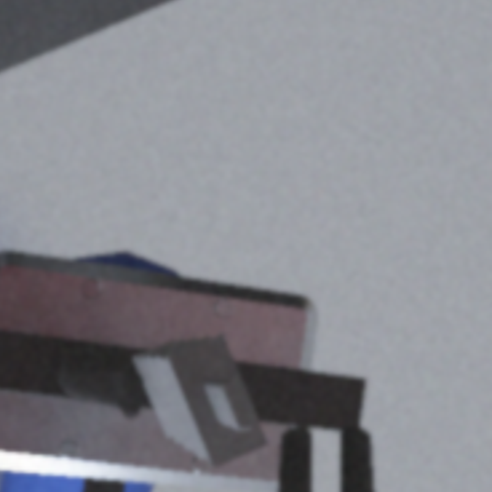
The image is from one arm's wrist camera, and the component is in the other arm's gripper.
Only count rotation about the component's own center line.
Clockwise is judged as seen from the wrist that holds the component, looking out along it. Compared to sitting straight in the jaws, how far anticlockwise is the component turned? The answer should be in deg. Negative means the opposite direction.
-30
